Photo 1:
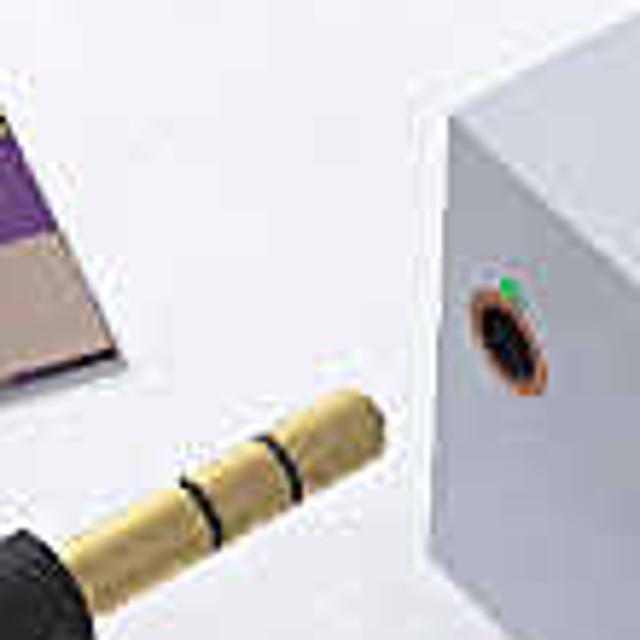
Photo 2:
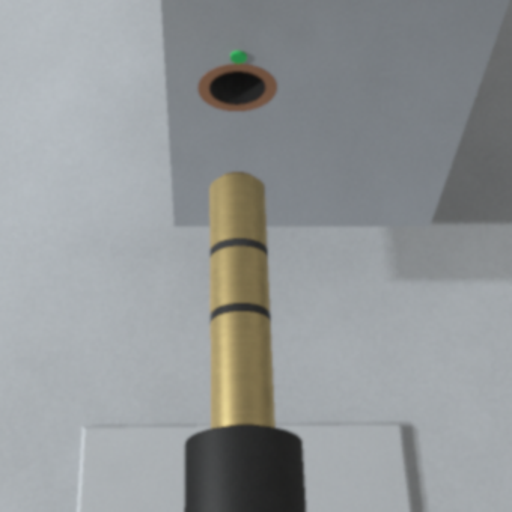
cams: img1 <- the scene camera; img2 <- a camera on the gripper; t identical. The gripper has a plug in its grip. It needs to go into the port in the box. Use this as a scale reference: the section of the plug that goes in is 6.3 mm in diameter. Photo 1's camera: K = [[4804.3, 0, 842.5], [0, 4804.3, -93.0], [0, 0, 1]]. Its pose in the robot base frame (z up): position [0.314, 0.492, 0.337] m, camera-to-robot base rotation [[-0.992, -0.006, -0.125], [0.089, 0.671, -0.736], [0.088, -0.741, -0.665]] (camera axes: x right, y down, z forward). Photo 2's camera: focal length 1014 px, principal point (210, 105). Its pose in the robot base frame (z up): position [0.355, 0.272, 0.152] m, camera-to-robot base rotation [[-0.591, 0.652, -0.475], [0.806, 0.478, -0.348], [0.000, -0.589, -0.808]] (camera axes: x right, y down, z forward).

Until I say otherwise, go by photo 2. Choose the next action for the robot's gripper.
It's lined up and straight, so guide it straight in.
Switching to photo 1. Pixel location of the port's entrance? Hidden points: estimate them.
(507, 343)
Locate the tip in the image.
(370, 417)
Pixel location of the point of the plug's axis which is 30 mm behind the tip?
(53, 597)
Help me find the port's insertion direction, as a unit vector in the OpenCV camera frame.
[0.75, -0.39, 0.54]
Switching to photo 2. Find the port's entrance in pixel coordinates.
(237, 88)
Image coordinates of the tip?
(237, 181)
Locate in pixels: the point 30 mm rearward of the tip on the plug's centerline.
(243, 444)
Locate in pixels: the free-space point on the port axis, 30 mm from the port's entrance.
(241, 315)
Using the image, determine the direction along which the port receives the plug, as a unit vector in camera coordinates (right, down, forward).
[0.00, -0.81, 0.59]
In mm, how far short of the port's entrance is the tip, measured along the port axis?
13 mm
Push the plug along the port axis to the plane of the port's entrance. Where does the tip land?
(235, 88)
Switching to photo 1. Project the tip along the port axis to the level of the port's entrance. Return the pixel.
(505, 341)
